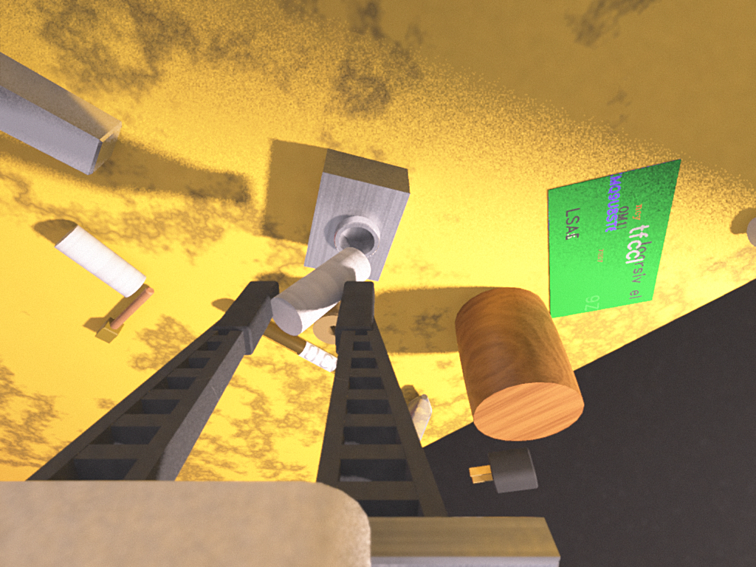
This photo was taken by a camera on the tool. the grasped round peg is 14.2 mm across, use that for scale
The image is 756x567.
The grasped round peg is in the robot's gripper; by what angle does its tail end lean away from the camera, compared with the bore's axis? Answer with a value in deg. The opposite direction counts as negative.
-4

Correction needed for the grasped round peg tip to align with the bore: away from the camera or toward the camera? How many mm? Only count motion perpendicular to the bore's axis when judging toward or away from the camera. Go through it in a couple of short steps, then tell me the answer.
Leading end at (354, 264), bore at (356, 241)
Gap along the axis ≈ 18.6 mm
Pushed straight in, it lands at (356, 235)
Its miss has a component of 6.1 px toward the camera
Scale that way ≈ 1.97 px/mm
Offset = 6.1 / 1.97 = 3.1 mm
Final answer: Away, 3.1 mm
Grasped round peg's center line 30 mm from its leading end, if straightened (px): (351, 322)
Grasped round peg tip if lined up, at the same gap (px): (355, 270)
